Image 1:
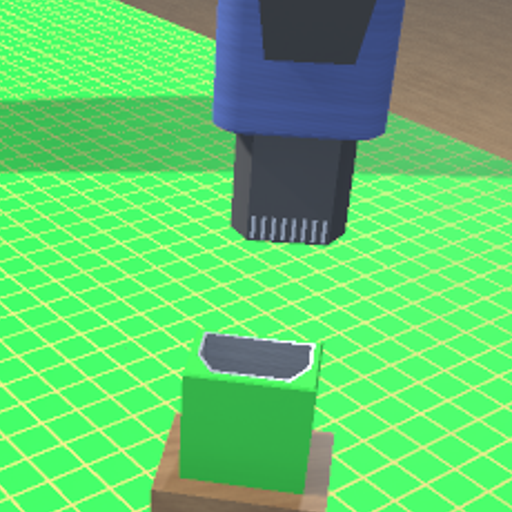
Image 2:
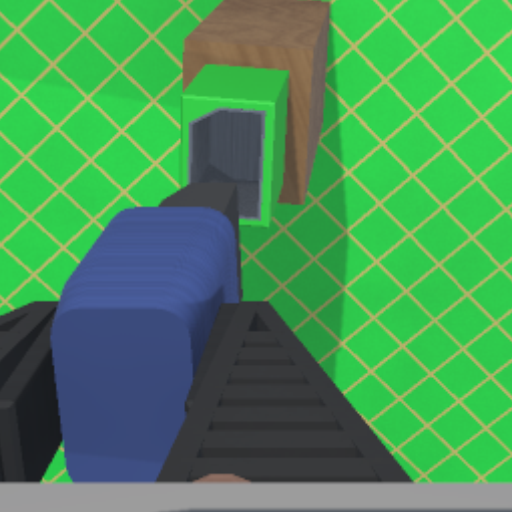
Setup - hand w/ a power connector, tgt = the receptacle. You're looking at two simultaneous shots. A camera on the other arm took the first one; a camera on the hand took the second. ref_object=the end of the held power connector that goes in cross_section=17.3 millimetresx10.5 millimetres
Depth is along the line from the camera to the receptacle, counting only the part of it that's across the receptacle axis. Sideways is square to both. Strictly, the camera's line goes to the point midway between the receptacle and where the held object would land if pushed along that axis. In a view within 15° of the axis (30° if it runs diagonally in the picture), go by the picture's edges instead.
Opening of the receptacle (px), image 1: (254, 357)
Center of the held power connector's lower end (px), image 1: (287, 228)
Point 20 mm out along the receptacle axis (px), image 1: (264, 246)
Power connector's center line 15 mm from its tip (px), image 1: (297, 130)
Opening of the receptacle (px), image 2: (225, 163)
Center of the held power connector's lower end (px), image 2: (202, 240)
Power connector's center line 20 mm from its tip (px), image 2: (171, 308)
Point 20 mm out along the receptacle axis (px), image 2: (202, 210)
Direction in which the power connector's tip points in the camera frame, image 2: [0.00, -0.30, 0.95]
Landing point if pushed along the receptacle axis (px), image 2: (229, 182)
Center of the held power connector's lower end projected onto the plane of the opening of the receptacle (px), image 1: (274, 357)

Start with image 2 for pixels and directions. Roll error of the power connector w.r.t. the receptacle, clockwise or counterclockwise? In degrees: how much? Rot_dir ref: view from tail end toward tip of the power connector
5 degrees counterclockwise

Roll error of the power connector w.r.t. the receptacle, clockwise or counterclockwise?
Counterclockwise

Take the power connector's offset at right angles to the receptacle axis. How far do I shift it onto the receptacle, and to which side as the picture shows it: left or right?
2 mm to the left

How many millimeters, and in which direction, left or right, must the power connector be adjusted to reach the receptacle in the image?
2 mm, left

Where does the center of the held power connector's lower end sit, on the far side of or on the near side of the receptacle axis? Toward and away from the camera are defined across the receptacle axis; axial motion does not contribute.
Far side

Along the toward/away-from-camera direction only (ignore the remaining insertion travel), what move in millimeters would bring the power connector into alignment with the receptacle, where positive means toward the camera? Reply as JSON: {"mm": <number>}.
{"mm": 3}
